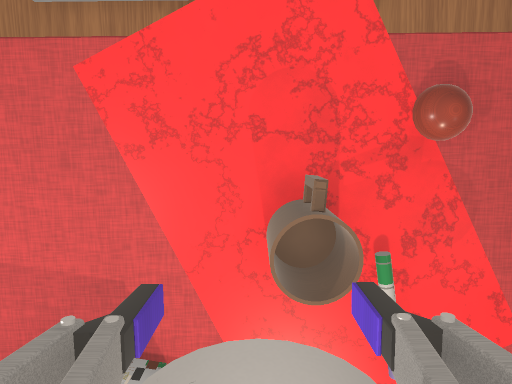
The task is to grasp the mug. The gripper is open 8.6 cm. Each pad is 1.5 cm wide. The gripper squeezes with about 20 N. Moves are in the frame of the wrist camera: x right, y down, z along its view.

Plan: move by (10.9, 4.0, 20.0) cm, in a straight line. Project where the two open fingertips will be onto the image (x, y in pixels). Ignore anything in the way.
(321, 278) and (404, 277)

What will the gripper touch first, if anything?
The mug

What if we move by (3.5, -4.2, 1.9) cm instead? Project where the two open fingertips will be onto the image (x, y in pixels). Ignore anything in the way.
(241, 206) and (409, 204)

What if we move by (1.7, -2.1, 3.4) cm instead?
(210, 242) and (365, 240)
